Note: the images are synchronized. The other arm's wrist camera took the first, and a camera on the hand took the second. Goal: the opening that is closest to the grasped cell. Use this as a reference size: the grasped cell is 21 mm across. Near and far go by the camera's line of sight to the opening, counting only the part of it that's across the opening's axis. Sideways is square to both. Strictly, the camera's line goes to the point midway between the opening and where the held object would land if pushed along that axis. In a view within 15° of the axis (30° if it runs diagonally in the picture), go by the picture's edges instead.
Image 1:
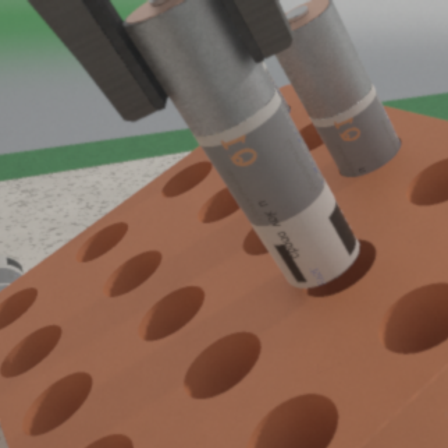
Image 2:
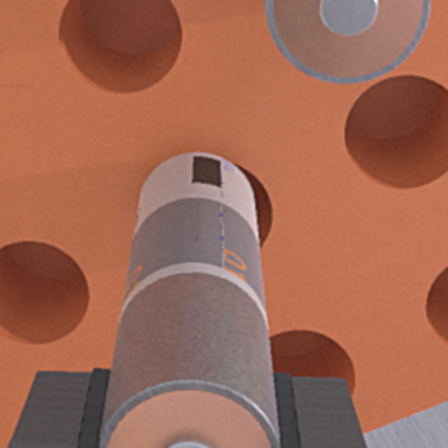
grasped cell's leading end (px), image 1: (323, 261)
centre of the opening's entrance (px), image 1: (338, 267)
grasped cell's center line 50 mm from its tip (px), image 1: (220, 88)
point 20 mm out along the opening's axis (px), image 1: (300, 206)
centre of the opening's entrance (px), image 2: (213, 215)
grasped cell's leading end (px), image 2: (196, 205)
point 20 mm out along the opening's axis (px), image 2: (211, 269)
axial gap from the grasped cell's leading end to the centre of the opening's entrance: 1.8 mm
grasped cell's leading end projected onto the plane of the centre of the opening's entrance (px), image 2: (197, 201)
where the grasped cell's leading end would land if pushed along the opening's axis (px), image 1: (326, 267)
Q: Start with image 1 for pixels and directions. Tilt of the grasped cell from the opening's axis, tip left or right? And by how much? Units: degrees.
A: left, 2 deg
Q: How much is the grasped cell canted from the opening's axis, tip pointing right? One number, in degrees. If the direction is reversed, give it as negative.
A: -2
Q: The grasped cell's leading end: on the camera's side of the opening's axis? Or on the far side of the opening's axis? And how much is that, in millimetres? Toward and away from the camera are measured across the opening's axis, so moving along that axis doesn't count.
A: far side, 3.3 mm
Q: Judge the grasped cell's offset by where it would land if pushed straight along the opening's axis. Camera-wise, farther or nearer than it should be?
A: Farther
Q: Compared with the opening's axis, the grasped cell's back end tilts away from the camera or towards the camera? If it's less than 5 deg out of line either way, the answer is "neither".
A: neither
